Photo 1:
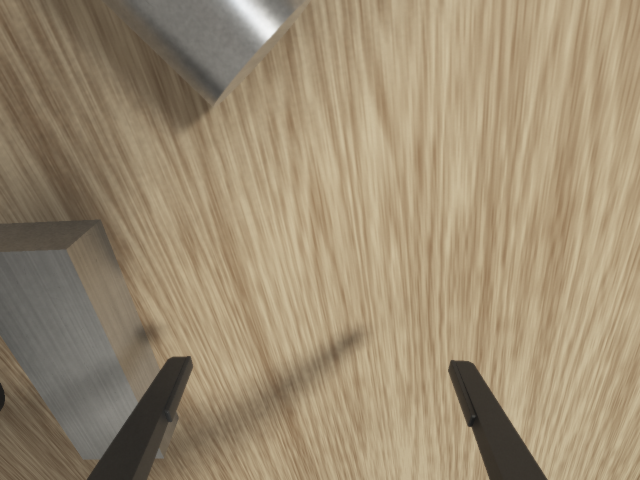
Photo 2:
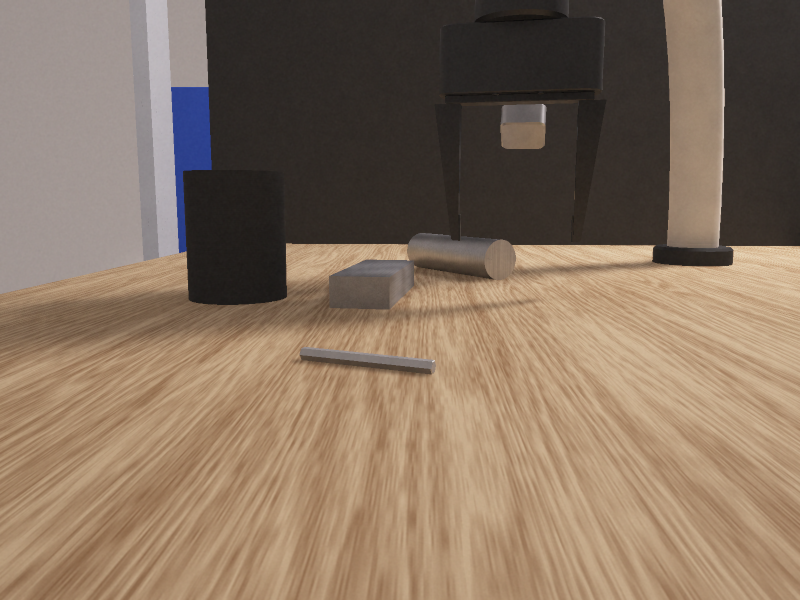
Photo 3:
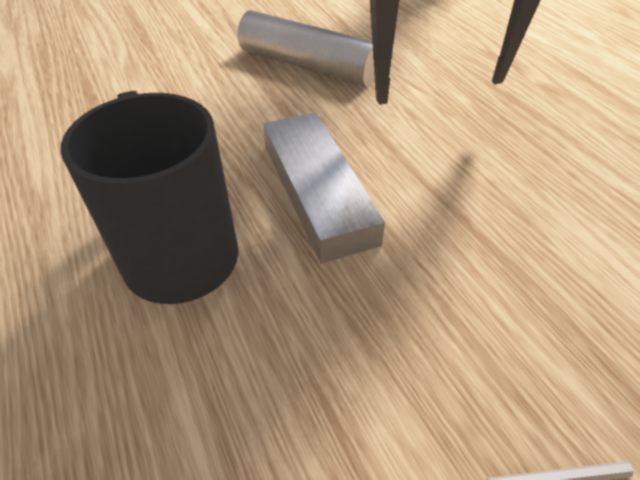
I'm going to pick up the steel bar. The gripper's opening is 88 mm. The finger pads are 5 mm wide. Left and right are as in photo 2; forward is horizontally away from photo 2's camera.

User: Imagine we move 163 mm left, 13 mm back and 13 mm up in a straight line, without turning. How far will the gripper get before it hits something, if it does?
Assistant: About 131 mm
